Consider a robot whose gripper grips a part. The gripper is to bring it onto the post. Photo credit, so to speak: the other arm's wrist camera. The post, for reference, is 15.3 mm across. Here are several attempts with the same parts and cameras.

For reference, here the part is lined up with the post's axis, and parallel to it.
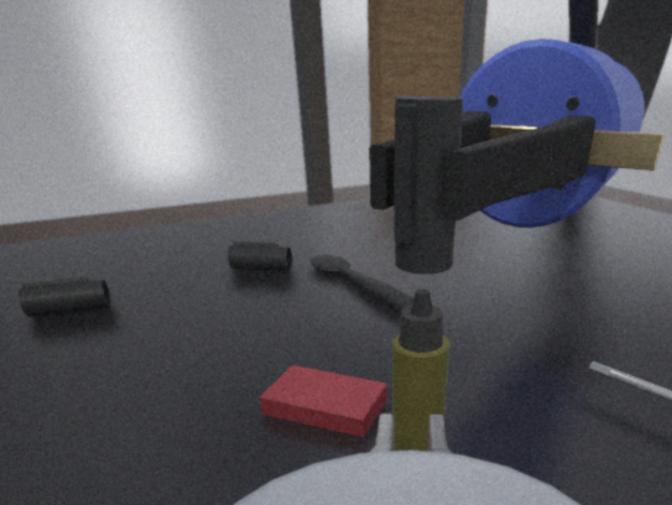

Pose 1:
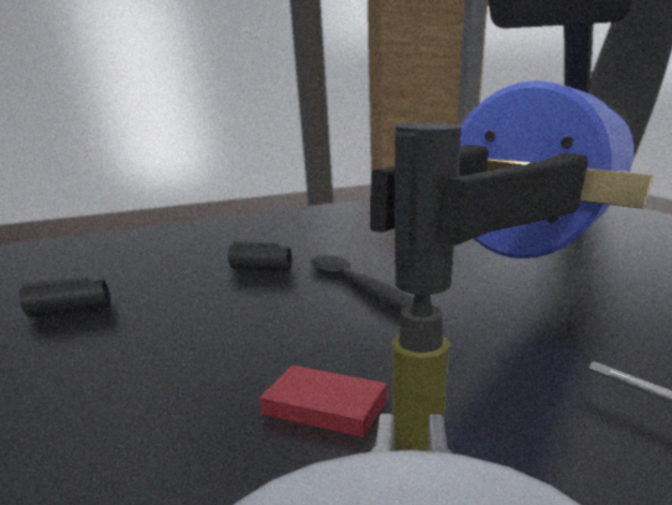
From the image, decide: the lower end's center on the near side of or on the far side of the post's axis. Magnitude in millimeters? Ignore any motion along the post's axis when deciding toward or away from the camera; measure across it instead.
0.0 mm
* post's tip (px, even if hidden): (422, 291)
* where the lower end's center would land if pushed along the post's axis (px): (422, 291)

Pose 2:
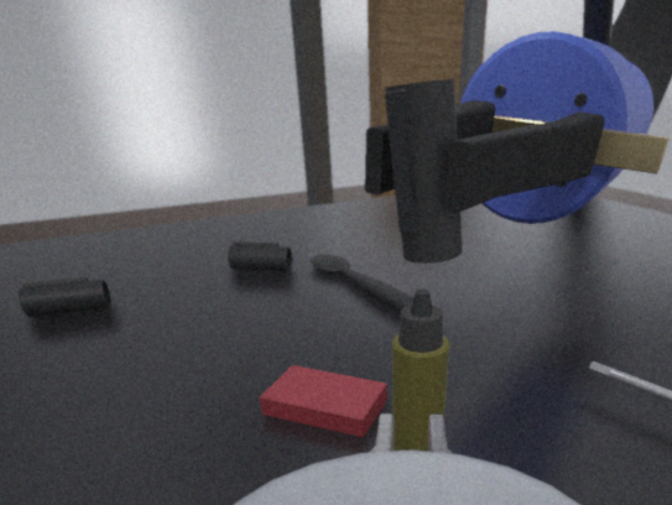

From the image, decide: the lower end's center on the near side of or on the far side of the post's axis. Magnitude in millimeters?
near side, 1.2 mm
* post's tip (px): (422, 291)
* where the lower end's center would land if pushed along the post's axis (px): (430, 293)

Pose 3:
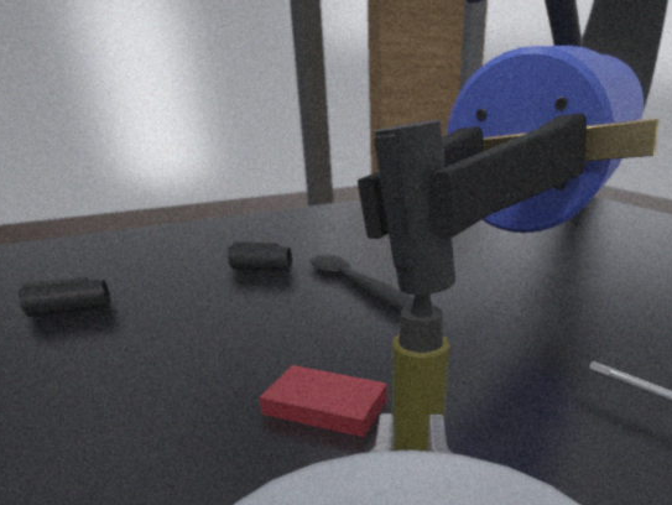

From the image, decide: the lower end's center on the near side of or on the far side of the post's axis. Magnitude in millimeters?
near side, 1.8 mm
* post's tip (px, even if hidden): (422, 291)
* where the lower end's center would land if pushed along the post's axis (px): (426, 293)

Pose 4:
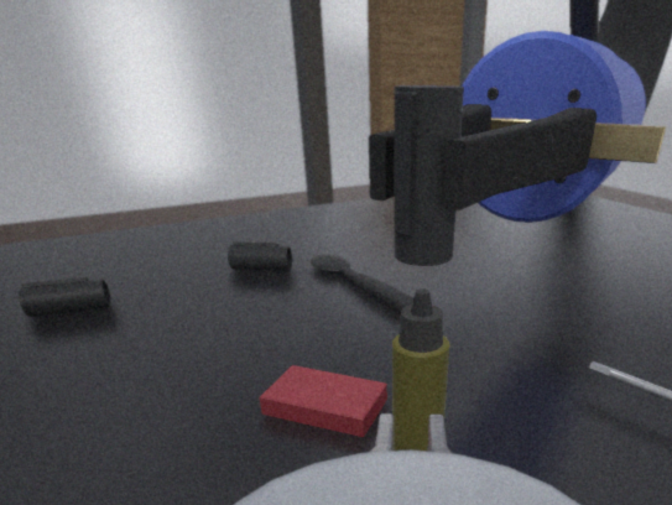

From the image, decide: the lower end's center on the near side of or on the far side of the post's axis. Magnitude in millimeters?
near side, 0.3 mm
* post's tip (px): (422, 291)
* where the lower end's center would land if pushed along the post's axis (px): (422, 291)

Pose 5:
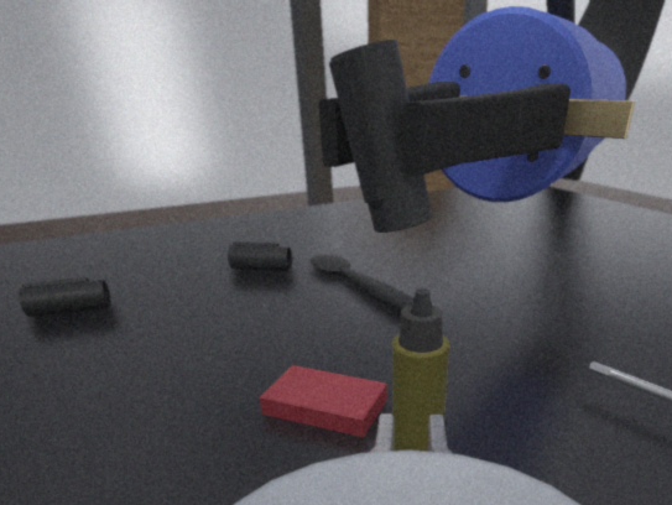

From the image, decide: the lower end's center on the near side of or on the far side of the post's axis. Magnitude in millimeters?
far side, 2.0 mm
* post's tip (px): (422, 291)
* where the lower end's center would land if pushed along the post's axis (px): (402, 288)

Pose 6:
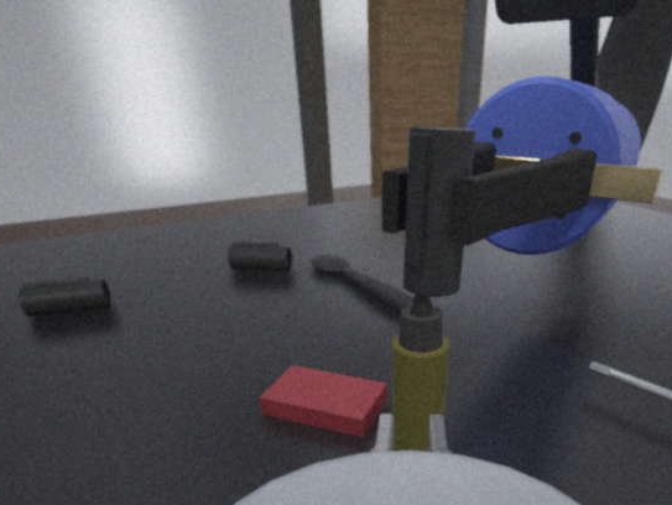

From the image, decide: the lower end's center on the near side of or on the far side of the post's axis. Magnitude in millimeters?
near side, 0.8 mm
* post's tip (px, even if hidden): (422, 291)
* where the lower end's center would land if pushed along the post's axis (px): (430, 292)

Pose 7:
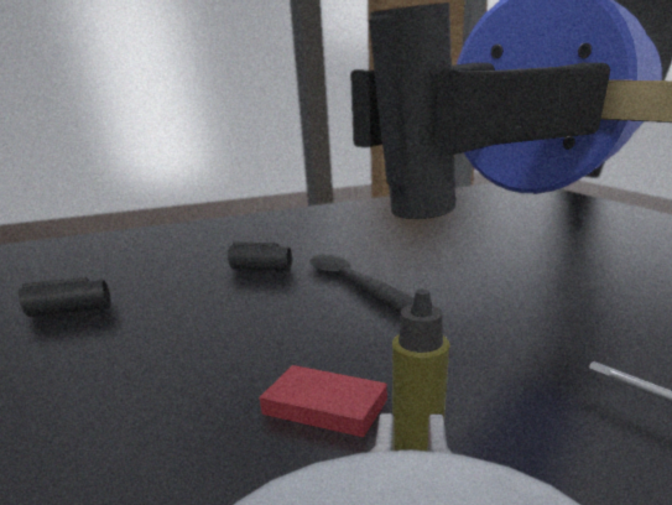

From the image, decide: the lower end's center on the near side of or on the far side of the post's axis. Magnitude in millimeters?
near side, 6.8 mm
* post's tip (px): (422, 291)
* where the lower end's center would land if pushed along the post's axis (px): (420, 299)
